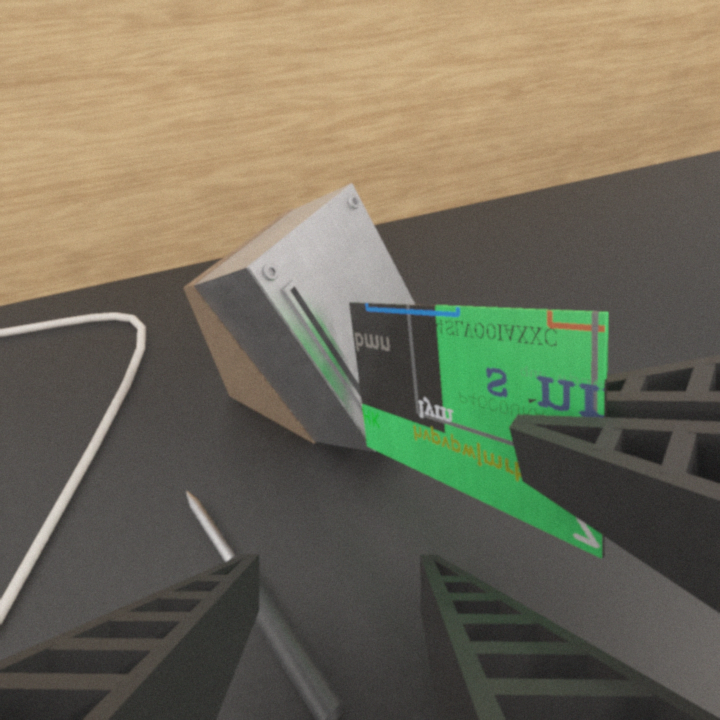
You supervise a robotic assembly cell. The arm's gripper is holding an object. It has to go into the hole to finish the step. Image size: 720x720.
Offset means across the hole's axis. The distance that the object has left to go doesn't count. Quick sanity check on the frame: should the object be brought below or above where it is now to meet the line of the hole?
Above
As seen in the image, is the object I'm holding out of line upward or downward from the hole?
downward
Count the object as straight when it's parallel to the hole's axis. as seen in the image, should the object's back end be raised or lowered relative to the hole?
it should be raised.
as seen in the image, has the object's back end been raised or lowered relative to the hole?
it's been lowered.
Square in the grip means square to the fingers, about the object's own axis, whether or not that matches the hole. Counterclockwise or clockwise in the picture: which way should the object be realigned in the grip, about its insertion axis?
counterclockwise
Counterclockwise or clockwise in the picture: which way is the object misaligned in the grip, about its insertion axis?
clockwise
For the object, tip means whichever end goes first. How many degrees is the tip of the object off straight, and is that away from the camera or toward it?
8°, away from the camera
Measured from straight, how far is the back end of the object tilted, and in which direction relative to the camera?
8°, toward the camera
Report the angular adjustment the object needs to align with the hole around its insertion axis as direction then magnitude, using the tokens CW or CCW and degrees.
CCW 26
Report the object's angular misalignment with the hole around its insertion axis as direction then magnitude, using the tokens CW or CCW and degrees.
CW 26
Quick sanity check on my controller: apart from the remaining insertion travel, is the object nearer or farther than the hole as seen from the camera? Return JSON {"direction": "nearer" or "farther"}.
{"direction": "farther"}
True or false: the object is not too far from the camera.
False
